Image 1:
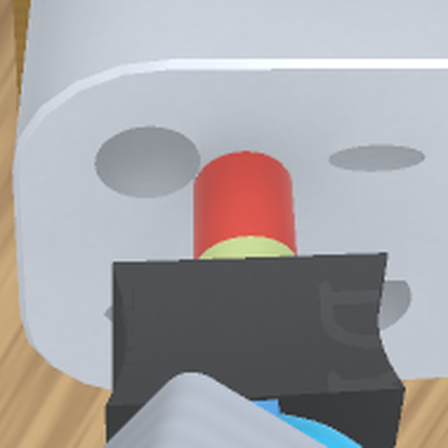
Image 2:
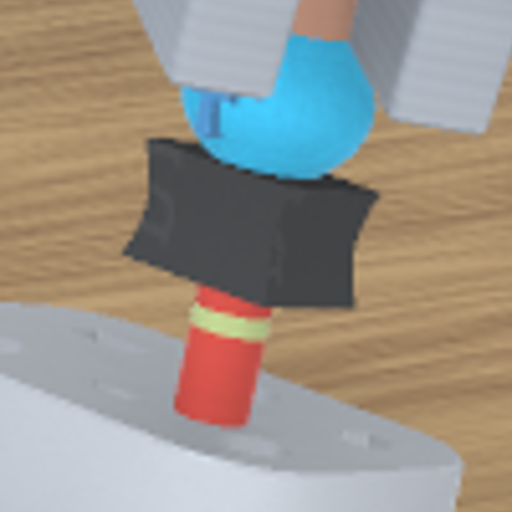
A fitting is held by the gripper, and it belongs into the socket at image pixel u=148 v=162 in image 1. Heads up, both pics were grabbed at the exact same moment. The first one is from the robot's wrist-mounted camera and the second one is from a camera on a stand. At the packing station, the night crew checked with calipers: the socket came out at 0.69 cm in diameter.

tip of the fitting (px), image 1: x=242, y=183
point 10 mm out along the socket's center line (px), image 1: x=145, y=276
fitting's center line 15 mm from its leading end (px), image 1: x=249, y=361
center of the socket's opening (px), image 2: x=250, y=445
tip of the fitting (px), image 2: x=210, y=416
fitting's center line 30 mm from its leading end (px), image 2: x=283, y=73
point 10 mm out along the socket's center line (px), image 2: x=274, y=331
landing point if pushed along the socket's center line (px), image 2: x=208, y=423
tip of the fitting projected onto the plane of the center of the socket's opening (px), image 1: x=242, y=177
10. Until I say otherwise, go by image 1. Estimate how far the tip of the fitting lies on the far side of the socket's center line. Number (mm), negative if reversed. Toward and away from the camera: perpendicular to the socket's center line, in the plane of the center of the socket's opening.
1.8
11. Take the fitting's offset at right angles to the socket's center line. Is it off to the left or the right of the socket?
right
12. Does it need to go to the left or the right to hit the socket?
left
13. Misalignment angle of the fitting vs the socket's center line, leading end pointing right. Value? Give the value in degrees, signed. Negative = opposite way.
0
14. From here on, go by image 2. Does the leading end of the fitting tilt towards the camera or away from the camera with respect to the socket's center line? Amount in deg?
0°
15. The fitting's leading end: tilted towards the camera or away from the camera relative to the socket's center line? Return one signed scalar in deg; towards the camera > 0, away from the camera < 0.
0
